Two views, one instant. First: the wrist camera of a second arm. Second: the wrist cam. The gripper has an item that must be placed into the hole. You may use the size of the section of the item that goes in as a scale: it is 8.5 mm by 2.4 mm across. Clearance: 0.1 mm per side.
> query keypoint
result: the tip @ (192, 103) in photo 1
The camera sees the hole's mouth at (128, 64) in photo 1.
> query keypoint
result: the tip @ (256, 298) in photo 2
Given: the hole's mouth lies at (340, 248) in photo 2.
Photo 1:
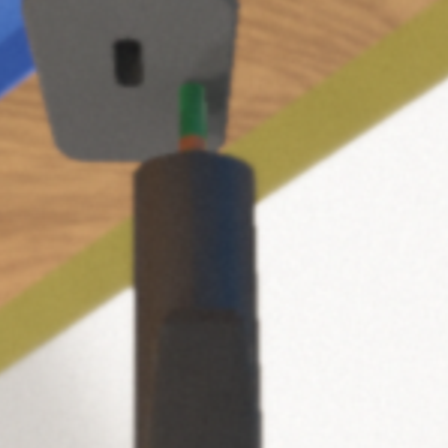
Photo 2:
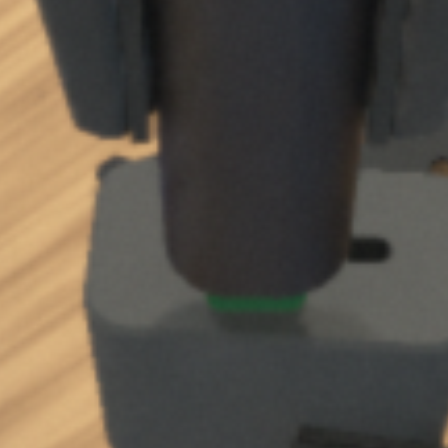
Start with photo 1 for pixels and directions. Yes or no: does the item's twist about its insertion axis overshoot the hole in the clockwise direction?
No

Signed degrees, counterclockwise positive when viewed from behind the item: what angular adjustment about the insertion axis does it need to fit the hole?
-4

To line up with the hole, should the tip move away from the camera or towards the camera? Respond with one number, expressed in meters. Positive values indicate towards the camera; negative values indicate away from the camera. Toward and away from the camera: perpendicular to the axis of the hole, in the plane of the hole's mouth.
0.0067

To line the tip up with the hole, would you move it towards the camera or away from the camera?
towards

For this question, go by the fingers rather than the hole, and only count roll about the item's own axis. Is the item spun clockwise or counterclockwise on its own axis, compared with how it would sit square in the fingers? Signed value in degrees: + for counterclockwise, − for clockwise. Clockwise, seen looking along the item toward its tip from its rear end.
0
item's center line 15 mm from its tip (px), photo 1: (195, 252)
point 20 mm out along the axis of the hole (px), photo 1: (129, 276)
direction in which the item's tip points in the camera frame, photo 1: [0.00, -0.97, 0.24]
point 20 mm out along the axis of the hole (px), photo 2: (358, 77)
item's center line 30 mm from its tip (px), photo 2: (261, 27)
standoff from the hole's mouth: 0.0005 m
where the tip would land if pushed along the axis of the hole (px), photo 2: (256, 302)
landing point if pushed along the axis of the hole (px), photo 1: (192, 98)
